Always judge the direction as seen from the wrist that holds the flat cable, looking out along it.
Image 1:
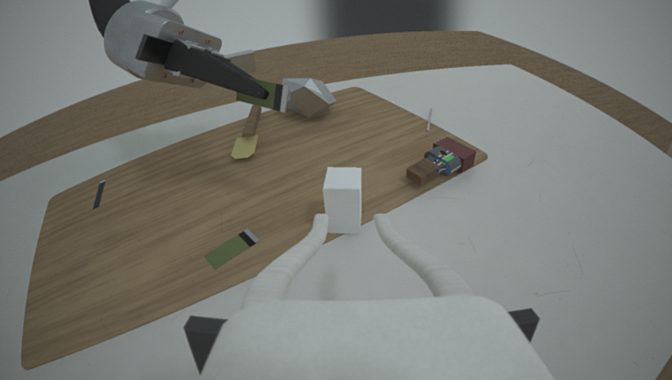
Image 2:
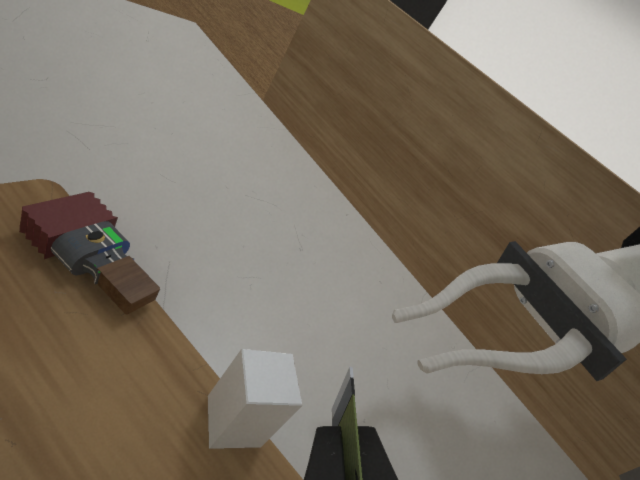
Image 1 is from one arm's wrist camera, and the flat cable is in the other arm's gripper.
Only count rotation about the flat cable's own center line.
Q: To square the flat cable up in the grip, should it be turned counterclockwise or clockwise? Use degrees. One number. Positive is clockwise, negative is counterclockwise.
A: -15
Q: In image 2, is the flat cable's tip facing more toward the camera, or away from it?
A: Away
